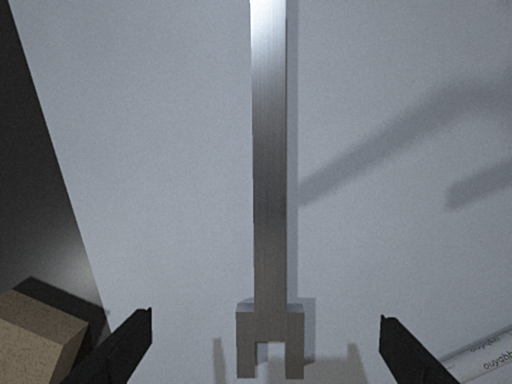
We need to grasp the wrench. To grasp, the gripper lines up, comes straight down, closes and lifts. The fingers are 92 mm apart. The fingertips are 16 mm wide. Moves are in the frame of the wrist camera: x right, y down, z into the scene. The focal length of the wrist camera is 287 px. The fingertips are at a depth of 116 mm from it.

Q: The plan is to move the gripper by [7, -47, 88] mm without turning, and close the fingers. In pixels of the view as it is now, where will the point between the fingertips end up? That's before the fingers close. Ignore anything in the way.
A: [270, 204]

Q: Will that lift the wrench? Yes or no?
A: Yes

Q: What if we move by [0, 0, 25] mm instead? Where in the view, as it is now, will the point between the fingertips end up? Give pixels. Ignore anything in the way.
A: [262, 304]

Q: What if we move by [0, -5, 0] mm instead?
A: [264, 315]
